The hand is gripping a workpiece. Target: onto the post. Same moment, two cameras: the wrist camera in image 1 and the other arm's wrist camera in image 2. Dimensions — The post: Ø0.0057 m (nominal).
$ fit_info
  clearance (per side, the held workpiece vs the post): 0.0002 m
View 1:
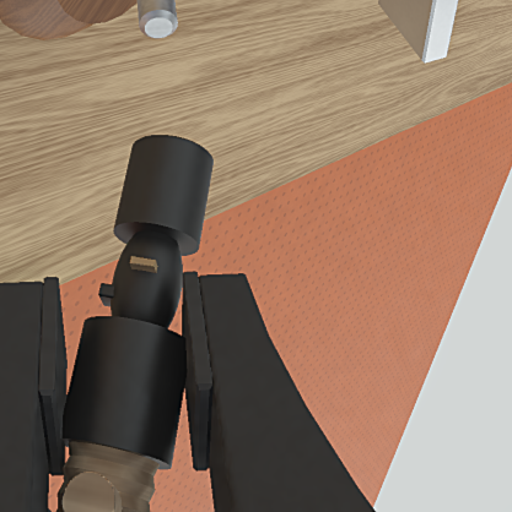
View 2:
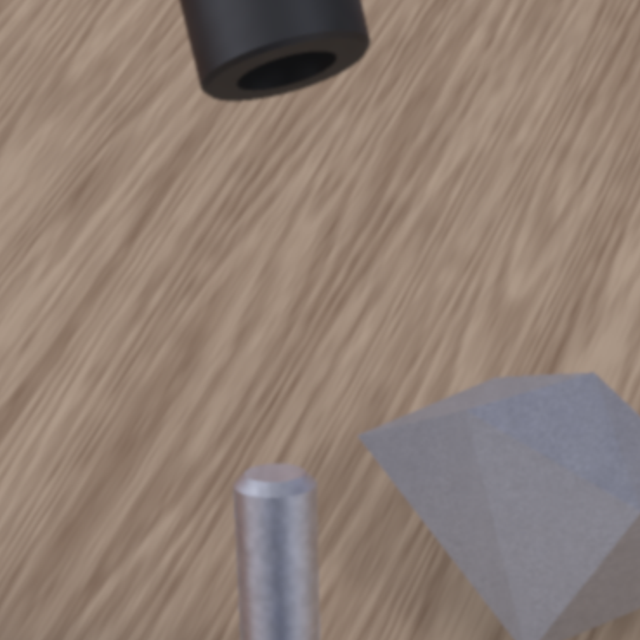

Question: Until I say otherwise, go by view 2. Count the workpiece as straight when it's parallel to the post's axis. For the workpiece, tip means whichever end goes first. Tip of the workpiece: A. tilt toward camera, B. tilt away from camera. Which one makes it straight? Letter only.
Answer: B

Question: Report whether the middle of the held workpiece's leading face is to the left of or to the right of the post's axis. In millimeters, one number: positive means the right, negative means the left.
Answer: +1.5

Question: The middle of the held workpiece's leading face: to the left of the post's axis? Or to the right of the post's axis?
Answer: right

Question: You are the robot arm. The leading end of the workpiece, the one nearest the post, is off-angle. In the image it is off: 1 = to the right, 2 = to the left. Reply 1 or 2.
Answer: 1

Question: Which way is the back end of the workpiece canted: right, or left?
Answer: It's canted left.

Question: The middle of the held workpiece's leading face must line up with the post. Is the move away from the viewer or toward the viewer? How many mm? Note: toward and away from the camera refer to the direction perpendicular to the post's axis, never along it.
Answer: 0.2 mm away
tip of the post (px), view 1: [158, 27]
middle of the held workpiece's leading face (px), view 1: [172, 153]
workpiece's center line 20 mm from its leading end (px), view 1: [142, 309]
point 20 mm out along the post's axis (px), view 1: [169, 132]
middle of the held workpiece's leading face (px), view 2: [286, 71]
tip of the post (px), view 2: [274, 472]
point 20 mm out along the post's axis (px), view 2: [264, 157]
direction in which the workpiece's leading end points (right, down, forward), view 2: [0.24, 0.96, 0.13]
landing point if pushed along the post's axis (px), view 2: [296, 472]
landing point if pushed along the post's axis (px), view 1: [159, 20]
